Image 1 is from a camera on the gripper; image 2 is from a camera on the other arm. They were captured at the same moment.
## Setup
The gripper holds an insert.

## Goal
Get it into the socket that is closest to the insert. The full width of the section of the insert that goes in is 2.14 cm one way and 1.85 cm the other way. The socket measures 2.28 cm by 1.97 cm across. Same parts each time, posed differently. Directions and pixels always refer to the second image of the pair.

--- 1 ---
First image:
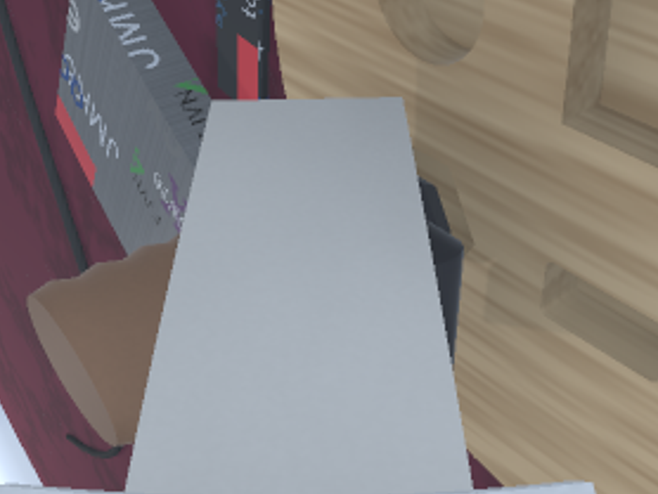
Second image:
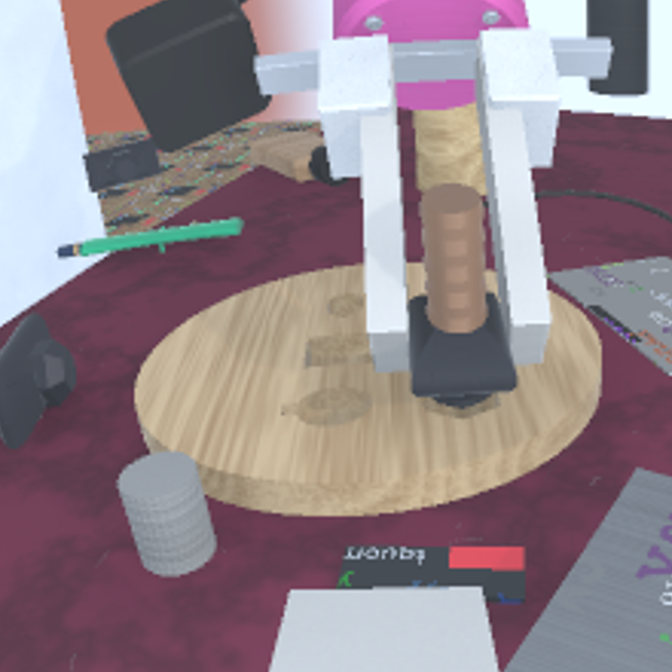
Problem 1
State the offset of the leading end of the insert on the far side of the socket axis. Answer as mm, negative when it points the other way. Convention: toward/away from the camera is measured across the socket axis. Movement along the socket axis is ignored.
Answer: 0

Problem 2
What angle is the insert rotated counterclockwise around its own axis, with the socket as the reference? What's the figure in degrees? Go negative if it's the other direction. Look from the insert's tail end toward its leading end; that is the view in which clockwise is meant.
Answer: 0

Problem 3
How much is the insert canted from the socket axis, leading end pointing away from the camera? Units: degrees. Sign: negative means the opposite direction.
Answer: 0

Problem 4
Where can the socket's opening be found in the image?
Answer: (460, 397)

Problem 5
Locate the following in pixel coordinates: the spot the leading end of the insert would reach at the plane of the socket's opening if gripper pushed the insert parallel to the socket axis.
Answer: (460, 396)

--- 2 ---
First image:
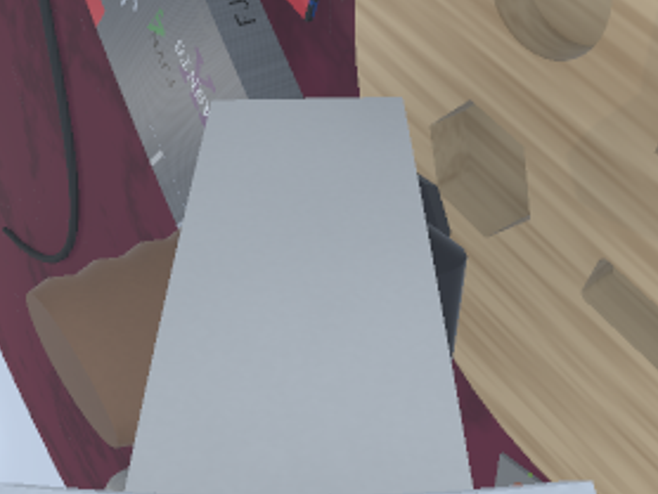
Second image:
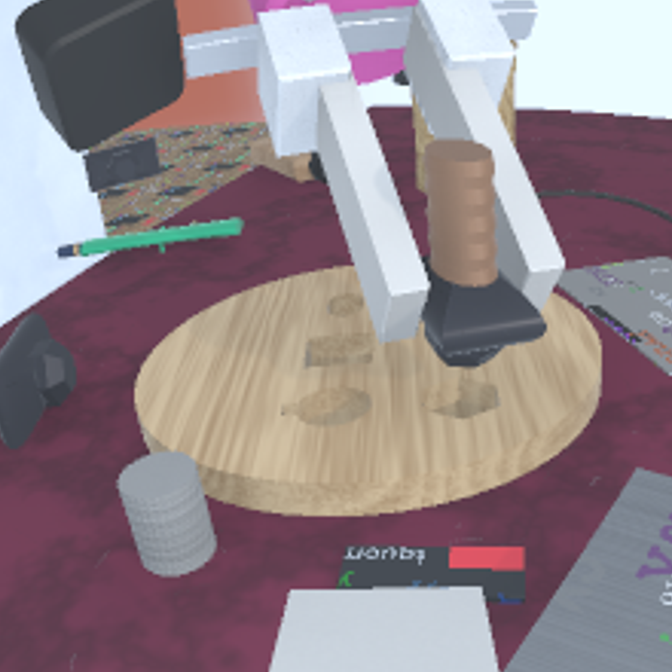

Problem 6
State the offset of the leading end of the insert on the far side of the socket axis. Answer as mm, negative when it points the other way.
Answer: 0

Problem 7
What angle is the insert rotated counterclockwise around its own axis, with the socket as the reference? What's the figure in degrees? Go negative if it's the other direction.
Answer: 14

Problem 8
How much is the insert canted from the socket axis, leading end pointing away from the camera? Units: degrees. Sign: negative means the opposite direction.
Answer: 0

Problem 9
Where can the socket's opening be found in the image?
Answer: (460, 397)

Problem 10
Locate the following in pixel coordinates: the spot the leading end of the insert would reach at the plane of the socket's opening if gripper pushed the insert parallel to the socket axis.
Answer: (468, 396)
